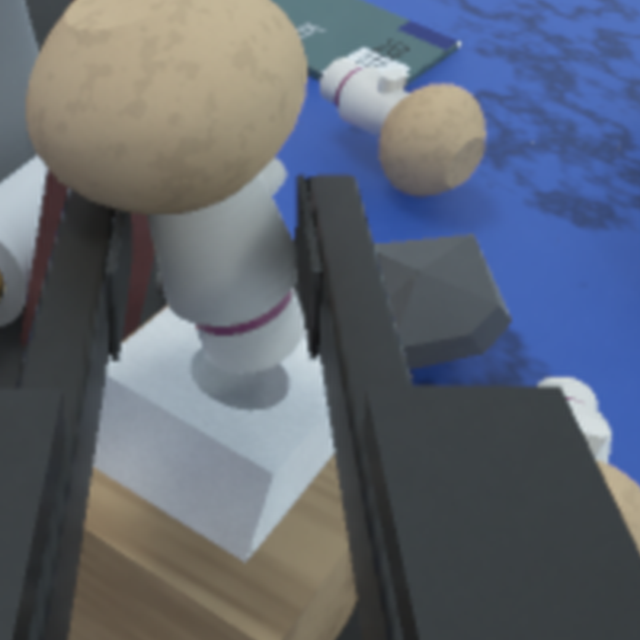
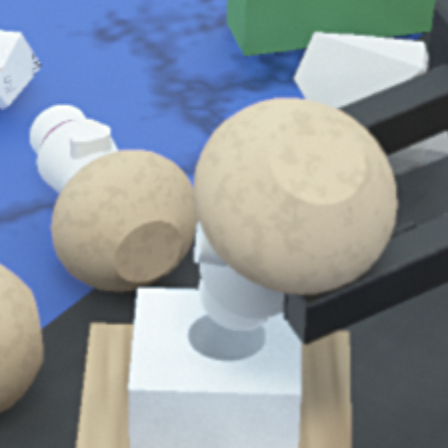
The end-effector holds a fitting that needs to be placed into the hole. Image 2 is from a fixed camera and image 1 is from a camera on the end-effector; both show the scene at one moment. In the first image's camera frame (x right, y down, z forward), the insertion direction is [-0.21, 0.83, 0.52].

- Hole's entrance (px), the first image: (240, 374)
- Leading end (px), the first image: (255, 339)
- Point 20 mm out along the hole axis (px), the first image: (271, 264)
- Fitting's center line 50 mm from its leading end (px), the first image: (141, 22)
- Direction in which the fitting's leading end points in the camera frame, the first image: [0.28, 0.82, 0.50]
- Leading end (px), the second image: (236, 296)
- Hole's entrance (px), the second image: (226, 335)
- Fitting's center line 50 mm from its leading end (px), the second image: (310, 169)
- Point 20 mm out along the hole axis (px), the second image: (228, 251)
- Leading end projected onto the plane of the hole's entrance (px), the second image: (235, 331)
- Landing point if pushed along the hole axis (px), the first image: (242, 384)
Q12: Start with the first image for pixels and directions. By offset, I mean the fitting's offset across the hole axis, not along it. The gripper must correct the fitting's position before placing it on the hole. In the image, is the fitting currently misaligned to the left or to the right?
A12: To the right
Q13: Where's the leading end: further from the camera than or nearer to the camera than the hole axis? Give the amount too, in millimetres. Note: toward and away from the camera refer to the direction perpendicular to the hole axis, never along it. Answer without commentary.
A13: Nearer, 2 mm
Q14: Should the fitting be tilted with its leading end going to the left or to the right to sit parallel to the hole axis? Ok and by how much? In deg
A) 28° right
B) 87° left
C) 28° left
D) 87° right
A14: C
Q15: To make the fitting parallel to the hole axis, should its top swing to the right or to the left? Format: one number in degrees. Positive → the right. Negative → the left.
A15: 28
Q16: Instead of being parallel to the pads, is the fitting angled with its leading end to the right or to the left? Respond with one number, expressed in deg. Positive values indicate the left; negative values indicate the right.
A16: -17
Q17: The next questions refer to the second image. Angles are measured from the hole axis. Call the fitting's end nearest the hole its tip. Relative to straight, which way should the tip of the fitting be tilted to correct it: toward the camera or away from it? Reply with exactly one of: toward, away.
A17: toward
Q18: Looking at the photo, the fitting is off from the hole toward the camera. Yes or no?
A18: No
